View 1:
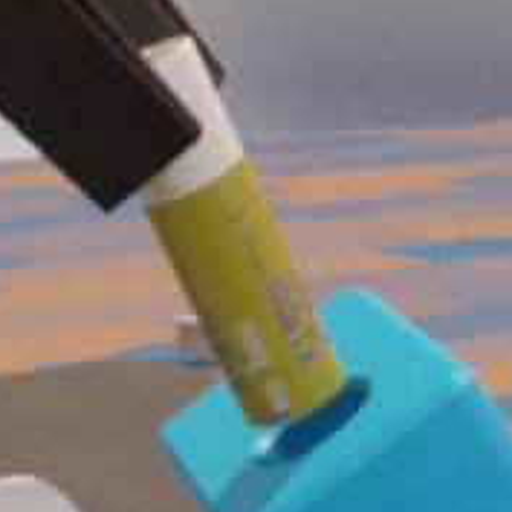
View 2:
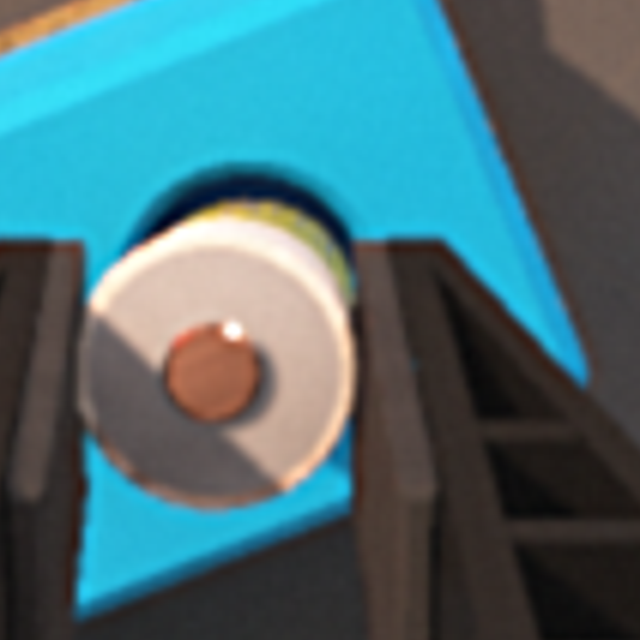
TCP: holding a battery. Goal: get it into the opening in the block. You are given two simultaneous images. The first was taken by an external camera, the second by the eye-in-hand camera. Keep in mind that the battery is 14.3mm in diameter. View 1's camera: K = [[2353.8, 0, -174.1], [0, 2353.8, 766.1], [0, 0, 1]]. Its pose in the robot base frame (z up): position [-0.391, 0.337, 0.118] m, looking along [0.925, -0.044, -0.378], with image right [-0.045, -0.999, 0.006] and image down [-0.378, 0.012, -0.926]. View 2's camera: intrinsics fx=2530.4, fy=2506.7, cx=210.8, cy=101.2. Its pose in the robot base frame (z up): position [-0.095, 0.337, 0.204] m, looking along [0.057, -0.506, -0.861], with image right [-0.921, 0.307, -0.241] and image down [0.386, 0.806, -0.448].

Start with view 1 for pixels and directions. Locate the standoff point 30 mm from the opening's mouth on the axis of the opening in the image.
(184, 246)
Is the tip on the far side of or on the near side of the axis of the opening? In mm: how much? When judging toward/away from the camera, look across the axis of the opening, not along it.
0 mm
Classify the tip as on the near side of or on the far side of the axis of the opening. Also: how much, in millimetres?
0 mm
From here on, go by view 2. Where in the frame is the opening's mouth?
(249, 290)
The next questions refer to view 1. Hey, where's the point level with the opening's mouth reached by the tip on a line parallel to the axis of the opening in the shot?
(311, 421)
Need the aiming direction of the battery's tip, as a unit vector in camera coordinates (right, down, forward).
[0.47, 0.80, 0.36]
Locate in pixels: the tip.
(296, 401)
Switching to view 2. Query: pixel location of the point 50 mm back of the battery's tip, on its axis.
(213, 371)
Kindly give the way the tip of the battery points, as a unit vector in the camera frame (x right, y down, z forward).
[0.05, 0.01, 1.00]
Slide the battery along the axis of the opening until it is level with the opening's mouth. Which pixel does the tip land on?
(249, 291)
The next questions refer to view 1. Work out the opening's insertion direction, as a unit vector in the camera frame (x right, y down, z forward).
[0.62, 0.72, 0.32]
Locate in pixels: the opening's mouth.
(311, 421)
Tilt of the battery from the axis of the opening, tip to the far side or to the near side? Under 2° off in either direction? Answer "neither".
neither
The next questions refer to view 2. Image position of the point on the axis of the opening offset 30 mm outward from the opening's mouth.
(256, 404)
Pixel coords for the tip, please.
(250, 302)
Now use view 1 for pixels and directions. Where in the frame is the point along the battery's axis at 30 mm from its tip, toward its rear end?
(203, 203)
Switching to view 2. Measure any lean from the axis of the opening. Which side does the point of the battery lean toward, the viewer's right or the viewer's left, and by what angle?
The viewer's right, 3°
